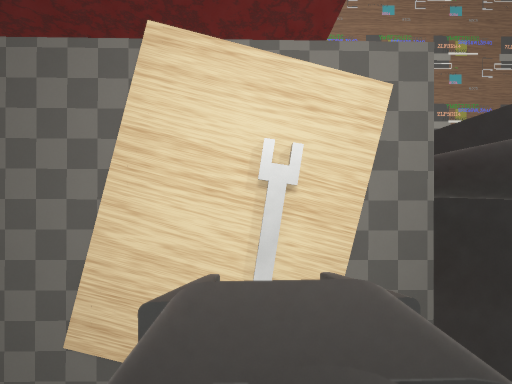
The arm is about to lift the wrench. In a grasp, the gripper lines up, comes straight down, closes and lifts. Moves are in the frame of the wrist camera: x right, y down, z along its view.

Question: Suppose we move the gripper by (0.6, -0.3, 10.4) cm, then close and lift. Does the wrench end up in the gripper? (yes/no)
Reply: no

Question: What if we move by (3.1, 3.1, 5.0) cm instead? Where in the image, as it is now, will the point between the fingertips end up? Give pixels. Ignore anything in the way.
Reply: (303, 293)

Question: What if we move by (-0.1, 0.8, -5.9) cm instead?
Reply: (276, 353)
